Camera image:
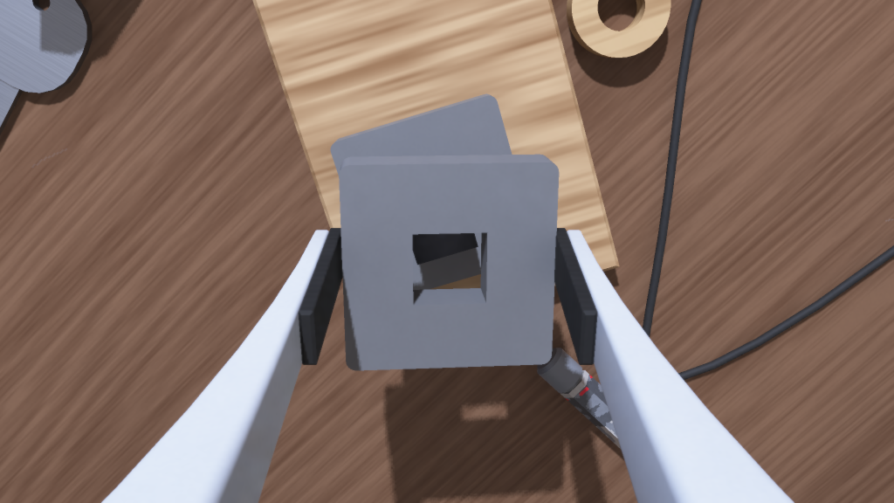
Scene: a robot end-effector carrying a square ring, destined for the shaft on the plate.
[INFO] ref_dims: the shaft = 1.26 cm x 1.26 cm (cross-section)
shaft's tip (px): [438, 226]
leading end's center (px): [446, 255]
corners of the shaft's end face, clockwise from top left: [398, 204], [460, 186], [478, 246], [417, 264]
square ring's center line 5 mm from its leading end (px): [448, 263]
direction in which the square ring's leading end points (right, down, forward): [-0.08, -0.29, 0.95]
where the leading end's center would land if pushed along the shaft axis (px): [445, 251]
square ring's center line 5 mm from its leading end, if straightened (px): [446, 262]
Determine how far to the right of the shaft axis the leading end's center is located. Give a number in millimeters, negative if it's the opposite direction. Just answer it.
1.4
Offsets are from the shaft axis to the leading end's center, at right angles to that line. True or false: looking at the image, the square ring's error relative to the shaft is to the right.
True
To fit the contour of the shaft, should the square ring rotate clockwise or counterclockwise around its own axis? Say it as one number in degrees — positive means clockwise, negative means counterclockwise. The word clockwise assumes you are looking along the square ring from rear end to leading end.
-16.5
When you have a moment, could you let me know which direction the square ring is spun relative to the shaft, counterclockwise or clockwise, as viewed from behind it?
Clockwise
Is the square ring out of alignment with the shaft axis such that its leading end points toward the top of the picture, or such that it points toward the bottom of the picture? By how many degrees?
3.1° up
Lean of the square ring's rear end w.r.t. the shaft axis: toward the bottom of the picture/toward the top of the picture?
down
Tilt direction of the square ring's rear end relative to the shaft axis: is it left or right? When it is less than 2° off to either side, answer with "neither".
right
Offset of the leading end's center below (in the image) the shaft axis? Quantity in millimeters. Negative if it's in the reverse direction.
5.1
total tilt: 4.3°
